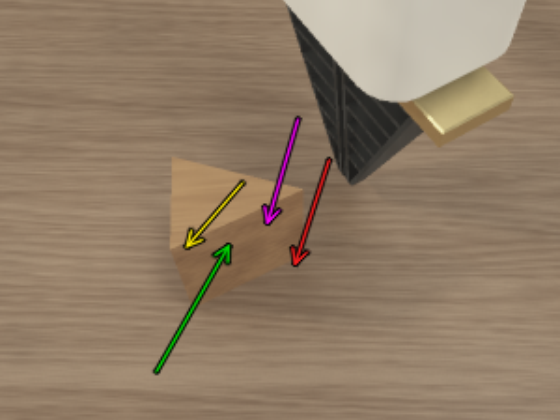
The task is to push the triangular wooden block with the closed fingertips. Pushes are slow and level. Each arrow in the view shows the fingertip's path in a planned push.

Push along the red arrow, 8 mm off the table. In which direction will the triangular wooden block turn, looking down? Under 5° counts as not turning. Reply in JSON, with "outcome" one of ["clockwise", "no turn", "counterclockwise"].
{"outcome": "clockwise"}

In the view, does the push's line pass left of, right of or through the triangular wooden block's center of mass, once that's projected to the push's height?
Right of it

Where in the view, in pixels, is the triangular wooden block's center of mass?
(223, 232)

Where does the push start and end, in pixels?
From (329, 159) to (295, 264)
